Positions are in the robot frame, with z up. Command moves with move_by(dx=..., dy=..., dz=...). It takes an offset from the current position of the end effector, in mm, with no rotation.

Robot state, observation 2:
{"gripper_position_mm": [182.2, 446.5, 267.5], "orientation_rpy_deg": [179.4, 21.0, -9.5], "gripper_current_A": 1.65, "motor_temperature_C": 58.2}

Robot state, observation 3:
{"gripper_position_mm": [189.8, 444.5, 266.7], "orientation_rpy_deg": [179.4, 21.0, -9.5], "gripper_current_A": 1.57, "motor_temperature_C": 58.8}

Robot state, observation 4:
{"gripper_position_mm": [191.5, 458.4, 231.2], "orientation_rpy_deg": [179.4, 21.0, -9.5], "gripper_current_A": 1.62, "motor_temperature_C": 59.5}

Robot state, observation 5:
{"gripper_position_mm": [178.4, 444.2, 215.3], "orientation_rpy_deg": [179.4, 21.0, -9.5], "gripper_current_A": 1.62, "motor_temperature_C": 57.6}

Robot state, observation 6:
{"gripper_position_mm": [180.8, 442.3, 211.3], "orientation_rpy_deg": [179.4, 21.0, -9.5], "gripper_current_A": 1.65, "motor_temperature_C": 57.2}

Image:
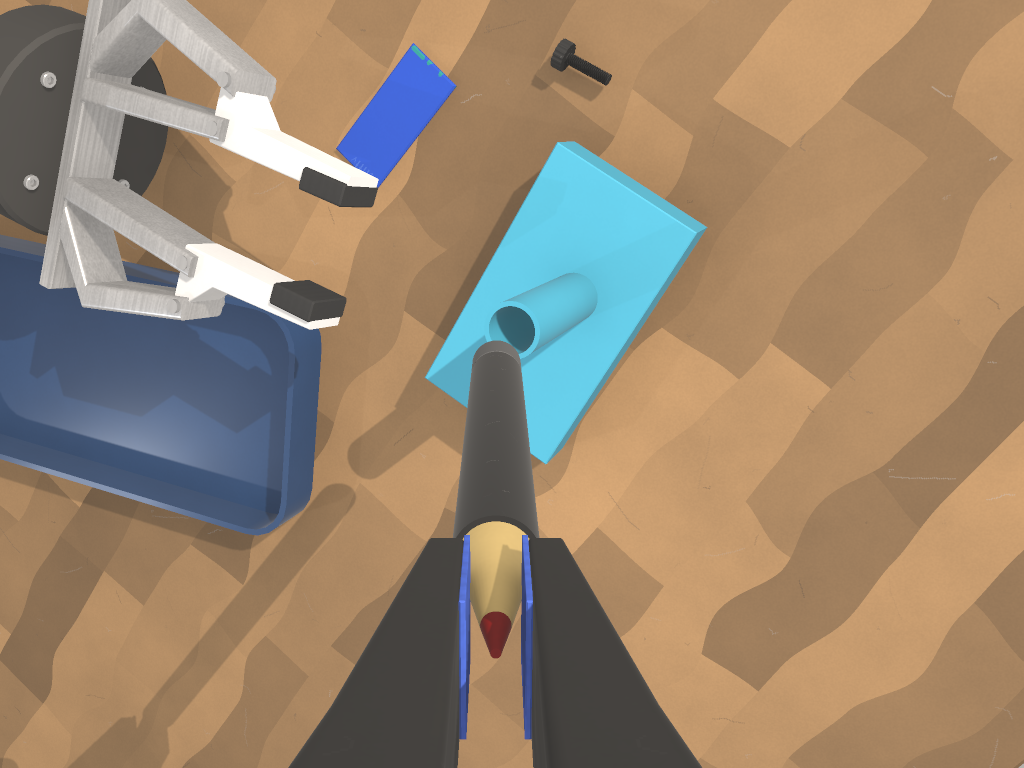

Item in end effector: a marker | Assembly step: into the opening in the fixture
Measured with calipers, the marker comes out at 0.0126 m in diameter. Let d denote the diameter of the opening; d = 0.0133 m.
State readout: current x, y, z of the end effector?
[180.8, 442.3, 211.3]

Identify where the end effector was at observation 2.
[182.2, 446.5, 267.5]

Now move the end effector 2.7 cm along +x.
move_by(dx=27.0, dy=0.0, dz=0.0)
